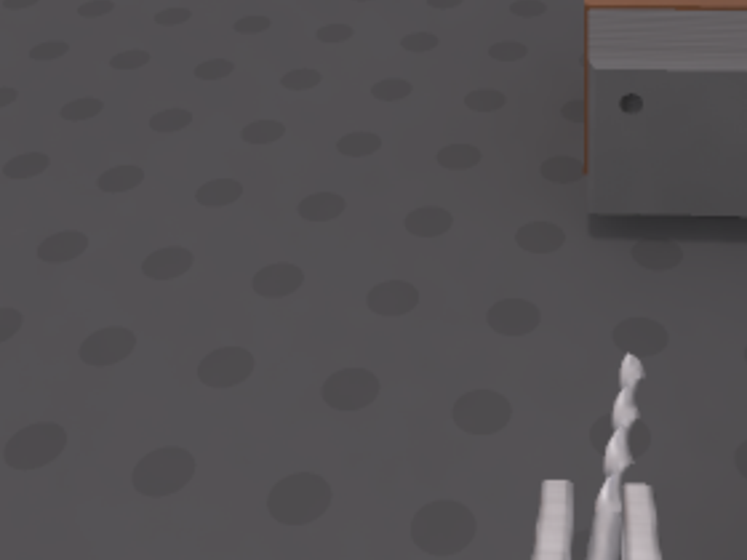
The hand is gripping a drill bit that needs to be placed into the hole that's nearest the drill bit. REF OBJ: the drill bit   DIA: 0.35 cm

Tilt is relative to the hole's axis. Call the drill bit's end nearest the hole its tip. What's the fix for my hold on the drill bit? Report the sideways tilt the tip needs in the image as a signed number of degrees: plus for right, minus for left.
-6.6°
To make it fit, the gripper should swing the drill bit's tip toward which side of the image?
Left
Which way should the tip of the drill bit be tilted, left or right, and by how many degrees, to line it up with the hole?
Left, 6.6 degrees
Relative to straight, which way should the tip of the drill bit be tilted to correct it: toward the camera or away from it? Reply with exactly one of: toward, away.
toward
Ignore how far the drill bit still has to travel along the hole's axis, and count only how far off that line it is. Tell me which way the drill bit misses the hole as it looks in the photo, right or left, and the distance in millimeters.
Left, 1 millimeter
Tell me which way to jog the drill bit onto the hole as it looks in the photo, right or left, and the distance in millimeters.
Right, 1 millimeter
